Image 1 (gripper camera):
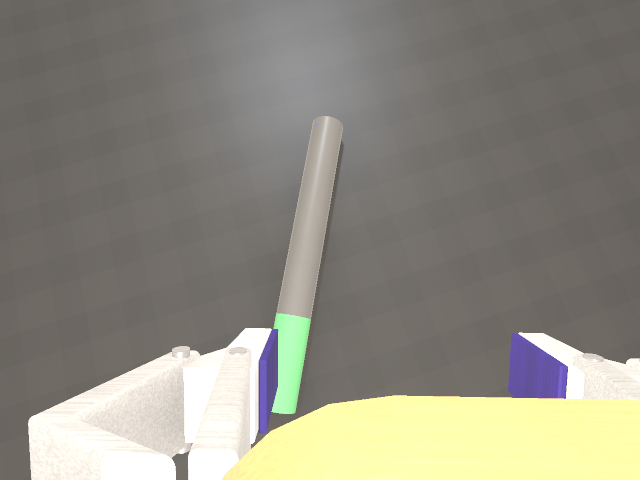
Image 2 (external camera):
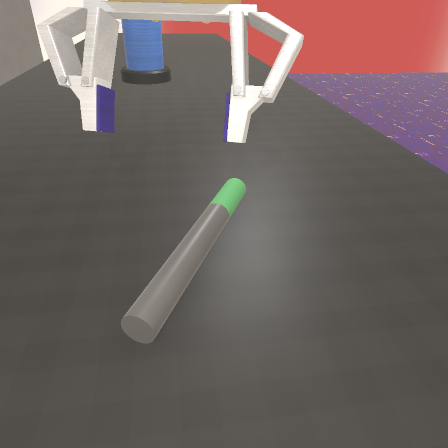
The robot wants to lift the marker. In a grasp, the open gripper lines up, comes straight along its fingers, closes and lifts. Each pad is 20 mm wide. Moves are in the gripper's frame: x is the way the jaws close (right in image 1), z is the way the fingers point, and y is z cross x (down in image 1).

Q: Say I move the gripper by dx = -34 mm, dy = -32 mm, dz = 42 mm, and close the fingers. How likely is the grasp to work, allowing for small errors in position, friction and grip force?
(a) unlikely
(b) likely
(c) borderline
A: a

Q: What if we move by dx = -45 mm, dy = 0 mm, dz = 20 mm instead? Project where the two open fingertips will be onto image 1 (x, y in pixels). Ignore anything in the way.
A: [170, 335] and [368, 338]

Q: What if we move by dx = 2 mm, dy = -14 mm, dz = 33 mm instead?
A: [292, 294] and [478, 297]

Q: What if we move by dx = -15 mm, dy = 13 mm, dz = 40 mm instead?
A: [256, 350] and [430, 353]

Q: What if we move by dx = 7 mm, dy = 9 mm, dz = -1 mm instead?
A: [298, 385] and [529, 390]

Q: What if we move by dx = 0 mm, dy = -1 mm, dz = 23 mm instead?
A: [285, 333] and [481, 336]
